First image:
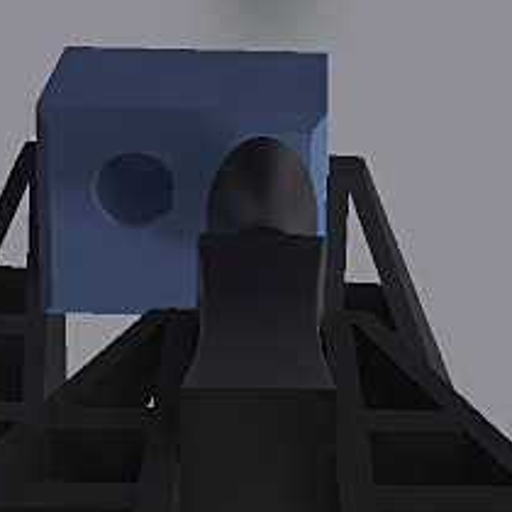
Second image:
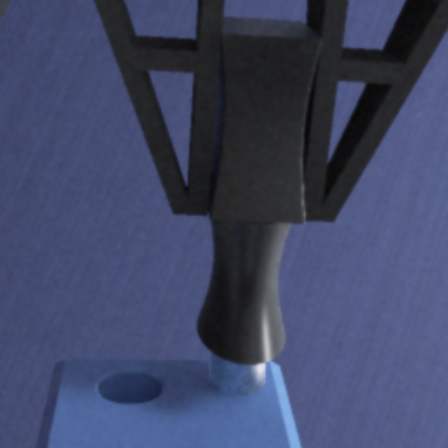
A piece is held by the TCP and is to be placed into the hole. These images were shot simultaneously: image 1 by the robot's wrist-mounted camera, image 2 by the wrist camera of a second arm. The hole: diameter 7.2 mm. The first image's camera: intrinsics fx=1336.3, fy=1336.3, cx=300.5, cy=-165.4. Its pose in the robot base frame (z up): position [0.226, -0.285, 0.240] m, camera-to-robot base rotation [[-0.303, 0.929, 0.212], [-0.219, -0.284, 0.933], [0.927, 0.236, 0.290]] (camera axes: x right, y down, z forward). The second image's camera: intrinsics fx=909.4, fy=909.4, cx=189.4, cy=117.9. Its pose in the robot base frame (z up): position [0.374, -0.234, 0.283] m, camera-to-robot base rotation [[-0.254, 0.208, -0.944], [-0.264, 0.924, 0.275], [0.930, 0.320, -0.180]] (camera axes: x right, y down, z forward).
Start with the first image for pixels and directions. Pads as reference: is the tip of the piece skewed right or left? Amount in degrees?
0 deg

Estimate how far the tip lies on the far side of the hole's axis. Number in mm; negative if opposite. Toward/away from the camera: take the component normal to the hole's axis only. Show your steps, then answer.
The first image: tip at (262, 189), hole at (133, 189)
The second image: tip at (236, 381), hole at (130, 385)
Let g be the gap along the axis, d the offset away from the first image's camera, and s the offset to the right in the first image
s ≈ 11.5 mm
In the first image it looks -3.2 mm out along the axis: 0.48 g + 0.88 d - 0.08 s = -3.2
In the second image it looks 0.4 mm out along the axis: 0.87 g - 0.48 d - 0.1 s = 0.4
Solving: g = 0.3 mm, d = -2.7 mm
Answer: -2.7

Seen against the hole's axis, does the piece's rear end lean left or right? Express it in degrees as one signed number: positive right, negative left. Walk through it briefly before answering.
Tip at (262, 189)
30 mm back along its center line: (258, 394)
If it were straight, that would be at (241, 394)
The difference has a component of 16.2 px right
At about 14.41 px/mm, that's 16.2 / 14.41 = 1.1 mm
Its rear end leans asin(1.1 / 30) = 2° that way, so its tip points left
Answer: 2
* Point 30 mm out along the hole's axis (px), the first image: (73, 394)
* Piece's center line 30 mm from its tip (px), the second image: (257, 120)
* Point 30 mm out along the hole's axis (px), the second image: (133, 122)
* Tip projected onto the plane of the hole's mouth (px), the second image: (236, 383)
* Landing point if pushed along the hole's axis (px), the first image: (262, 187)
